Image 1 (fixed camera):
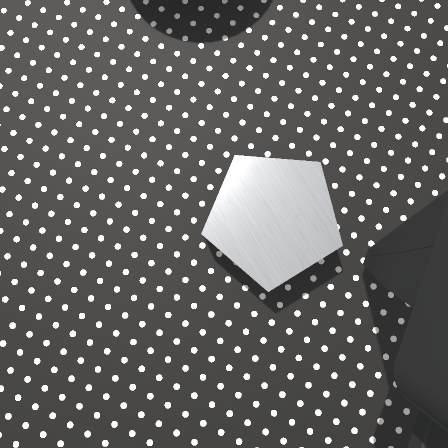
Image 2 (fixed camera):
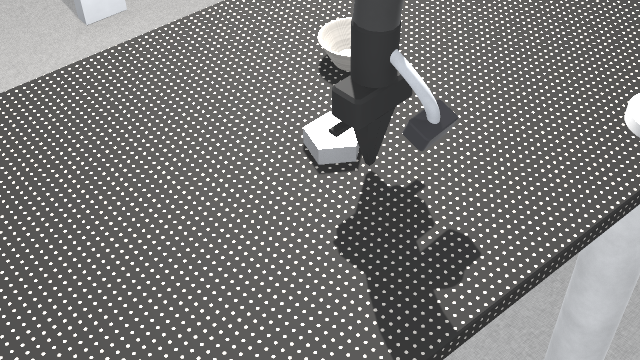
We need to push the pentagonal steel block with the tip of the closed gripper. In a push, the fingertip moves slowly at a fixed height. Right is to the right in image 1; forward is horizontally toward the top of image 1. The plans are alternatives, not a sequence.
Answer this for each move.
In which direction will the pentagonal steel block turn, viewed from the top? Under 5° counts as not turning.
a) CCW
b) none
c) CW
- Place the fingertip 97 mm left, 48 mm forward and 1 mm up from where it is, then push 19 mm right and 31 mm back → a
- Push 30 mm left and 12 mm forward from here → b
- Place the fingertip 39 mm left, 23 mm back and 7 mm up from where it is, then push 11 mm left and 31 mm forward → b
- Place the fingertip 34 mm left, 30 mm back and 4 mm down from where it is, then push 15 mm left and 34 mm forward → b
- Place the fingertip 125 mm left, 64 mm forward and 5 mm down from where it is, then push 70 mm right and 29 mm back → c
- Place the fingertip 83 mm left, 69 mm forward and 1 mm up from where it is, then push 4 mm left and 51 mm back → a
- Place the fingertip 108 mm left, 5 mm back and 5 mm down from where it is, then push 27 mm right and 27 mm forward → c
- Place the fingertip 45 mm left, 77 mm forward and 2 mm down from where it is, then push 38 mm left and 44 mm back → a
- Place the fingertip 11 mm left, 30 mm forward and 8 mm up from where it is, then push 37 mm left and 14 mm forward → a
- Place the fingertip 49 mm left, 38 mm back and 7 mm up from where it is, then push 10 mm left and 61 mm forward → c
